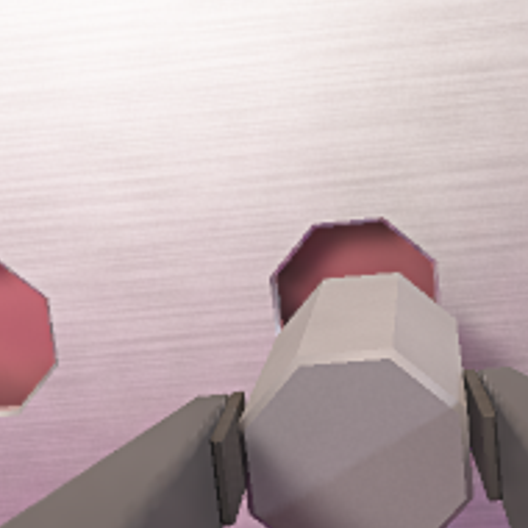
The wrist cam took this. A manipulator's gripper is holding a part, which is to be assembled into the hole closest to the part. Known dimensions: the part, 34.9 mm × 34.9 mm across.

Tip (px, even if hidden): (370, 360)
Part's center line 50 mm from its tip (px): (357, 449)
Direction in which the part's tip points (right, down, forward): [0.05, -0.26, 0.96]
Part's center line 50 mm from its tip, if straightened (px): (365, 436)
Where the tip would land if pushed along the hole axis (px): (372, 328)

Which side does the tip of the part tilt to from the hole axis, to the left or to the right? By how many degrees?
Right, 1°

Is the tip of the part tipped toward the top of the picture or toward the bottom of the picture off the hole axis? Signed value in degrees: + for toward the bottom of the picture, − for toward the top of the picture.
-2

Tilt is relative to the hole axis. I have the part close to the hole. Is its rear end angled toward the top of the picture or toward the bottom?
Bottom

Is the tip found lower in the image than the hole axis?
Yes
